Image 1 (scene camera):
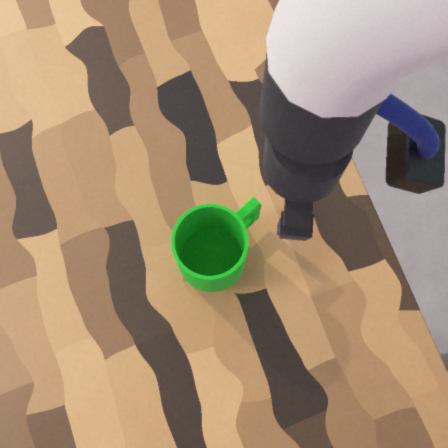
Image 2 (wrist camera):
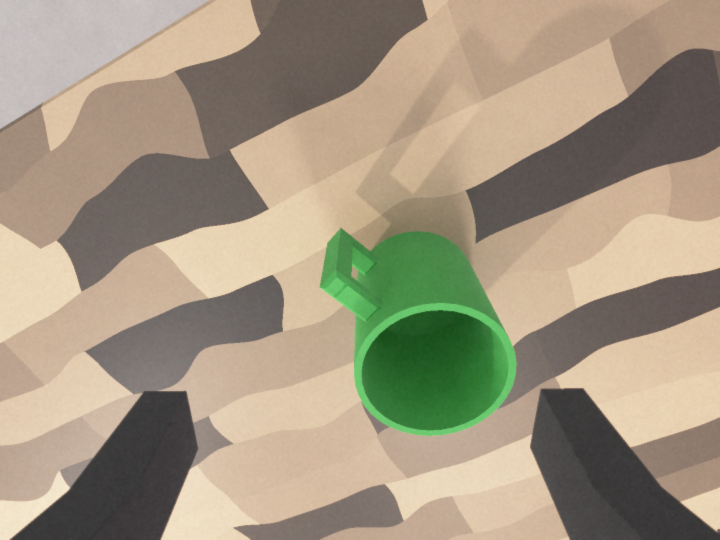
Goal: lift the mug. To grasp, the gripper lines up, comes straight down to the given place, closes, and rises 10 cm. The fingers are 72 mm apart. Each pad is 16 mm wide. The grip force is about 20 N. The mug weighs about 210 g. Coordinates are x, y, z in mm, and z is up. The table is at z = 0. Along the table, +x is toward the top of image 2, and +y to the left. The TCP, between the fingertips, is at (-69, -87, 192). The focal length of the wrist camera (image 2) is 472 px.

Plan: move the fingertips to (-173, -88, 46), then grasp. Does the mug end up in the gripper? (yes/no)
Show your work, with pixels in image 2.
Open fingertips: (301, 382) and (425, 381)
Their height above the table: 46 mm
Way in: a finger hits the mug at (441, 434).
Answer: no
